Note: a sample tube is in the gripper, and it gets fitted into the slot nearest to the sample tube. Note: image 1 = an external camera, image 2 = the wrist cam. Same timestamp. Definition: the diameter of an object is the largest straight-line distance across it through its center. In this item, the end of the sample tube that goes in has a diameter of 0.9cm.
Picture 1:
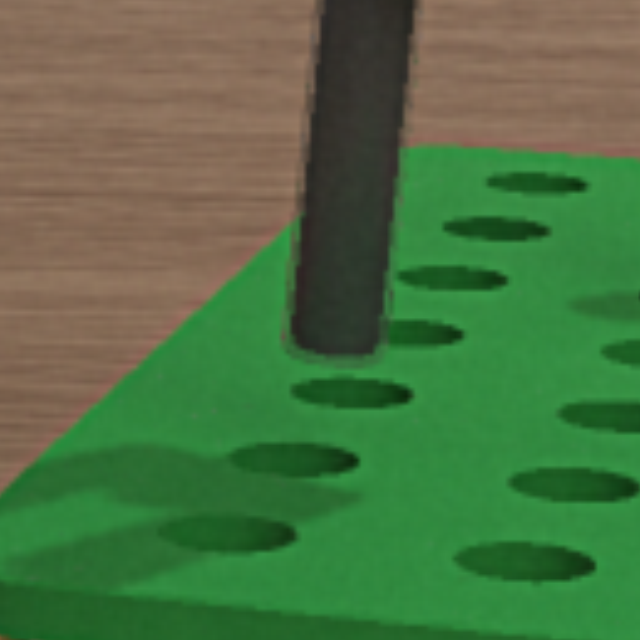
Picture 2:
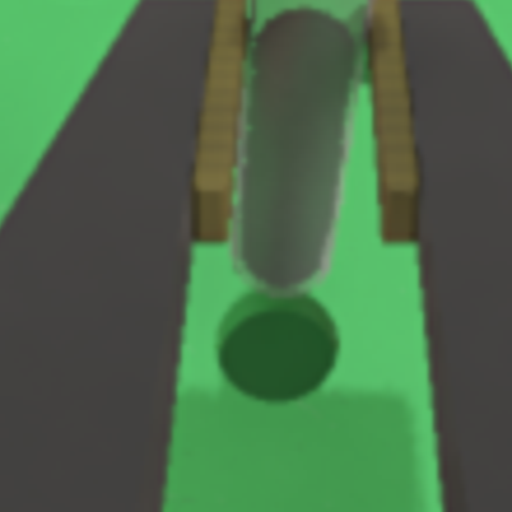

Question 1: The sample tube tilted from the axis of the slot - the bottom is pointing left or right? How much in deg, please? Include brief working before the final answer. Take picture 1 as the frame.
Bottom at (333,355)
20 mm back along its center line: (356,125)
If it were straight, that would be at (341,124)
The difference has a component of 15.3 px right
At about 11.98 px/mm, that's 15.3 / 11.98 = 1.3 mm
Its back end leans asin(1.3 / 20) = 4° that way, so its bottom points left
Final answer: left, 4°
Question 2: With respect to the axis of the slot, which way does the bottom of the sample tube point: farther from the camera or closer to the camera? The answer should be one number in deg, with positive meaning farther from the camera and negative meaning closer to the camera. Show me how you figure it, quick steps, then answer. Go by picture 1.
If it were straight, the sample tube would be seen about 76° from end-on
It's seen about 75° from end-on
Its back end leans 76 - 75 = 1° closer to the camera, so its bottom points farther from the camera
Final answer: +1
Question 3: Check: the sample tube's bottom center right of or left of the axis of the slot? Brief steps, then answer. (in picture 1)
Bottom at (333,355), slot at (293,459)
Gap along the axis ≈ 8.3 mm
Pushed straight in, it lands at (329,450)
Its miss has a component of 35.7 px right
Scale that way ≈ 11.81 px/mm
Offset = 35.7 / 11.81 = 3.0 mm
Final answer: right
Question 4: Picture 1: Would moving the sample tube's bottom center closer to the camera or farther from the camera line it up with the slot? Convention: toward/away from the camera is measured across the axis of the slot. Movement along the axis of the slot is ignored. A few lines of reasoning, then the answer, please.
Picture 1: bottom at (333,355), slot at (293,459)
Picture 2: bottom at (281,256), slot at (277,343)
Let g be the gap along the axis, d the offset away from picture 1's camera, and s the offset to the right in picture 1
s ≈ 3.0 mm
In picture 1 it looks 8.9 mm out along the axis: 0.97 g + 0.26 d = 8.9
In picture 2 it looks 7.5 mm out along the axis: 0.41 g + 0.74 d + 0.54 s = 7.5
Solving: g = 8.3 mm, d = 3.4 mm
Final answer: closer
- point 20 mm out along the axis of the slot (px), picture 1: (301,228)
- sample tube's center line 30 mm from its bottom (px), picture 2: (302,71)
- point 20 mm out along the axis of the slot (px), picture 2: (275,242)
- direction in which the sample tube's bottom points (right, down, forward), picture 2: [-0.07, 0.61, 0.79]
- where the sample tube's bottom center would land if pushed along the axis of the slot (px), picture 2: (281,297)
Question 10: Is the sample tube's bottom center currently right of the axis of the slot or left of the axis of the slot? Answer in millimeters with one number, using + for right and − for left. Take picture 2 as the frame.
+0.5
